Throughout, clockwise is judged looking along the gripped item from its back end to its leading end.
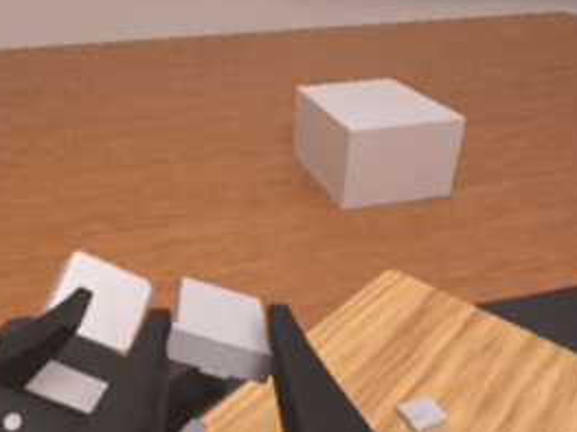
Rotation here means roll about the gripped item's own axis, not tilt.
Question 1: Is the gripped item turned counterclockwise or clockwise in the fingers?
clockwise
